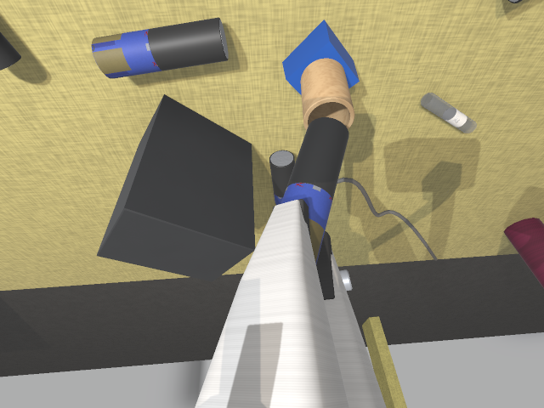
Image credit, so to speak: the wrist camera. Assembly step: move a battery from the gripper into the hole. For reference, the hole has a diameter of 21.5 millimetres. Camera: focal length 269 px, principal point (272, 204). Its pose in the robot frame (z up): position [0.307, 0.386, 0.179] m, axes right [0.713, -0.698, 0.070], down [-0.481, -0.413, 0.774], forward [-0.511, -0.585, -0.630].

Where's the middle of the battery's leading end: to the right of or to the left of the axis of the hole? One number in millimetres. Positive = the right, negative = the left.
-1.4
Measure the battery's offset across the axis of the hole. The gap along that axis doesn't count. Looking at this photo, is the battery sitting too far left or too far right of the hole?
It's sitting too far left.
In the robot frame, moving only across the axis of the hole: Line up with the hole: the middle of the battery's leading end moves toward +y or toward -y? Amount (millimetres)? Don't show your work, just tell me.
+y, 0.8 mm
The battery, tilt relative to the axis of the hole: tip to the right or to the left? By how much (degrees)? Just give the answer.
Right, 18°
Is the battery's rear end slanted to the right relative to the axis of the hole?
No
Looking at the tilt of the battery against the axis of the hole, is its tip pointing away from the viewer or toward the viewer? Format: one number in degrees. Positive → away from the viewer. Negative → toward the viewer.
-2
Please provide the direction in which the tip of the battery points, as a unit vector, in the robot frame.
[0.41, -0.12, -0.91]
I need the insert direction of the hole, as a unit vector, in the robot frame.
[0.12, 0.00, -0.99]
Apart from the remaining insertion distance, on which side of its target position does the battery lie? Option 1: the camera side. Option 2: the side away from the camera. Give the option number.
2
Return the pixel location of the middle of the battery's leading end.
(327, 132)
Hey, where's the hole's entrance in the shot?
(328, 120)
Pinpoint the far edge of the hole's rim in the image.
(331, 135)
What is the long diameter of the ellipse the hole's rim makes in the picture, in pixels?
43 px
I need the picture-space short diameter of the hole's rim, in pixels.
33 px
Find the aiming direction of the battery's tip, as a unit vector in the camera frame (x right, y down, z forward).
[0.31, -0.85, 0.43]
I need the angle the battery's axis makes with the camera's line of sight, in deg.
47°
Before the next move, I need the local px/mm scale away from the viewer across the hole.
1.6
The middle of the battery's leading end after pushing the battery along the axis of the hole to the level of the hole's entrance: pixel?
(326, 123)
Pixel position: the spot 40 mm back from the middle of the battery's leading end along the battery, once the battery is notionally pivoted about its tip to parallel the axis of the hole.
(337, 197)
